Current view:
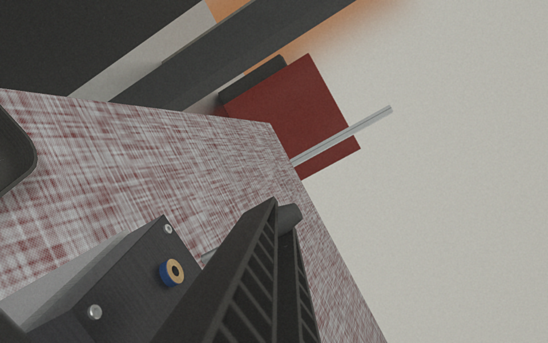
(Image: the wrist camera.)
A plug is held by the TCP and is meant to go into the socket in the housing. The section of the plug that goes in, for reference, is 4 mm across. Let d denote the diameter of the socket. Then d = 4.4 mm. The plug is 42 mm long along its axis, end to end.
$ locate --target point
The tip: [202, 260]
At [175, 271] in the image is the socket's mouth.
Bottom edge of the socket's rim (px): [177, 276]
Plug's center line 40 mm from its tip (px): [293, 213]
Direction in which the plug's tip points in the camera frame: [-0.85, 0.47, 0.26]
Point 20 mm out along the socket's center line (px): [218, 248]
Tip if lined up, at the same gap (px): [197, 259]
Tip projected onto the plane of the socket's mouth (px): [180, 271]
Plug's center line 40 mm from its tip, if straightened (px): [293, 213]

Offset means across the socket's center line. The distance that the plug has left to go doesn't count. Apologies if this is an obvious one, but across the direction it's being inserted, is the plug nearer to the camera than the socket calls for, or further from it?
further

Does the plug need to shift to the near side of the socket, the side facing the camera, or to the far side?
near

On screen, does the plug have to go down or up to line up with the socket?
Up

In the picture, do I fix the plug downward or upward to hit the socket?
Fix it upward in the picture.
